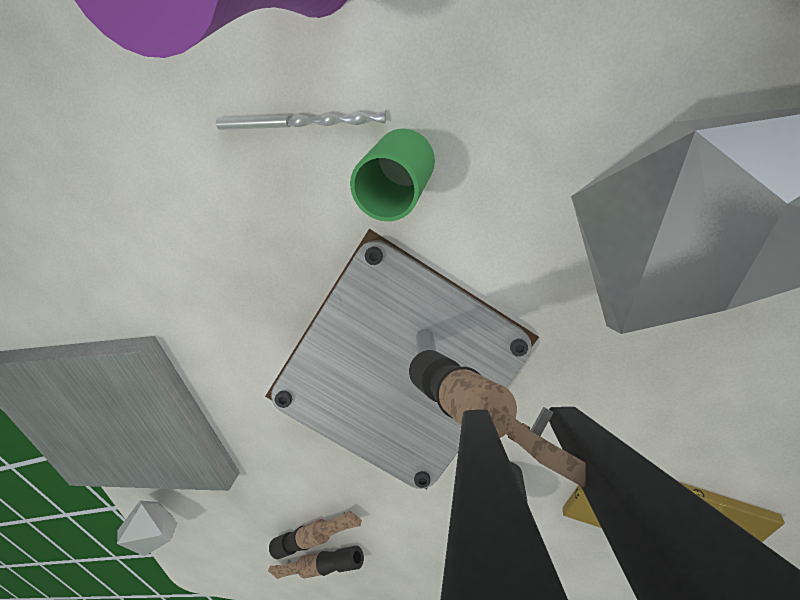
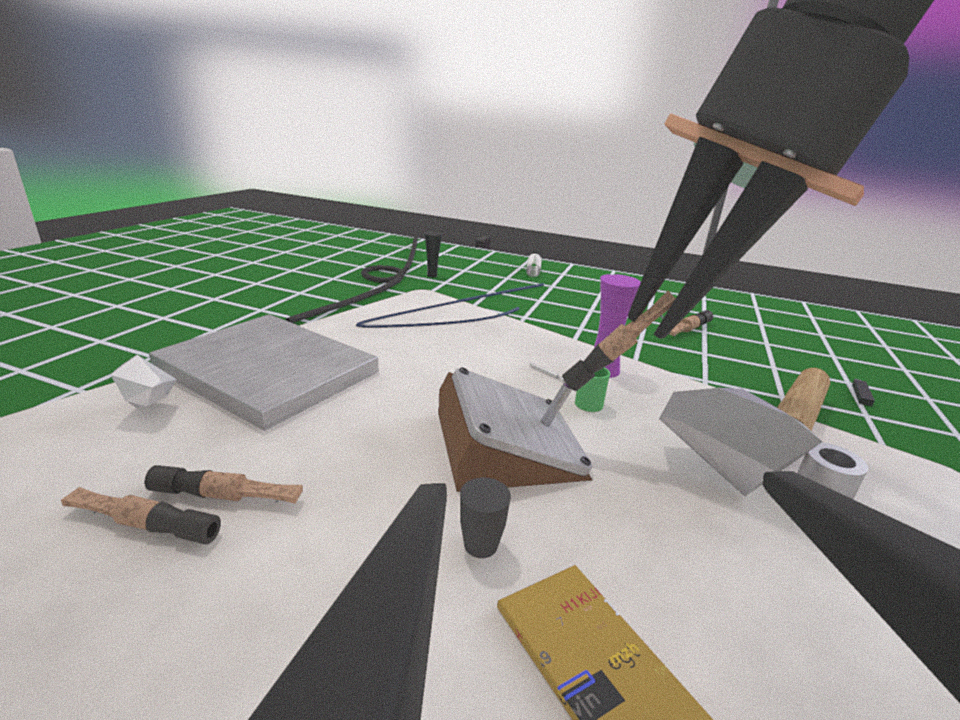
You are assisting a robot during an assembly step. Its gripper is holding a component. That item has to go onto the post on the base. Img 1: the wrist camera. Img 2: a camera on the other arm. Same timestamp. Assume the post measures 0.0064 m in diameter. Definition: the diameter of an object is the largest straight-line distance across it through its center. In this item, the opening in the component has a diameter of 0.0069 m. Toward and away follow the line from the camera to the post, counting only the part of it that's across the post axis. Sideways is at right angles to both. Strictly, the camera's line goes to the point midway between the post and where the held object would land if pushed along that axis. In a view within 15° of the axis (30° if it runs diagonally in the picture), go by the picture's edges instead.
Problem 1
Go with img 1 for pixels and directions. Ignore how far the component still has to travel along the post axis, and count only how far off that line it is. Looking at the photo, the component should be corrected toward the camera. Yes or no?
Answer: Yes
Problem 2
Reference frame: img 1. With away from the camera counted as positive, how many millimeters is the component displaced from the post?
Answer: 1 mm
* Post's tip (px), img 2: [568, 386]
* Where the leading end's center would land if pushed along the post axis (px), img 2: [567, 386]
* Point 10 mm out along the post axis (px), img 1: [429, 376]
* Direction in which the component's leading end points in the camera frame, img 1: [-0.25, -0.07, 0.97]
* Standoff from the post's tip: 2 mm
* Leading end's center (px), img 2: [569, 383]
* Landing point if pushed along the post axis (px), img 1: [428, 367]
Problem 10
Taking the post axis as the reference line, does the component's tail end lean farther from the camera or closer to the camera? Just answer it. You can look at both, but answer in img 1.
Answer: Closer
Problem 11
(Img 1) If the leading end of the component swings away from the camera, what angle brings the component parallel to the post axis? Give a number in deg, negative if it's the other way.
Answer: -7
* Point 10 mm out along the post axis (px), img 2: [577, 371]
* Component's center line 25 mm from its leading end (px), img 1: [458, 391]
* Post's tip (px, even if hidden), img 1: [428, 364]
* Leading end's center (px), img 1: [428, 370]
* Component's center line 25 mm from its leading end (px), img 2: [603, 354]
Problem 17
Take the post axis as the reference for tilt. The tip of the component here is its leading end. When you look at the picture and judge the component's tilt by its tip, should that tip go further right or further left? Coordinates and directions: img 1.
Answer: The tip should go further right.
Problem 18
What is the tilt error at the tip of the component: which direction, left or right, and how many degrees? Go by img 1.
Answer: Left, 16°
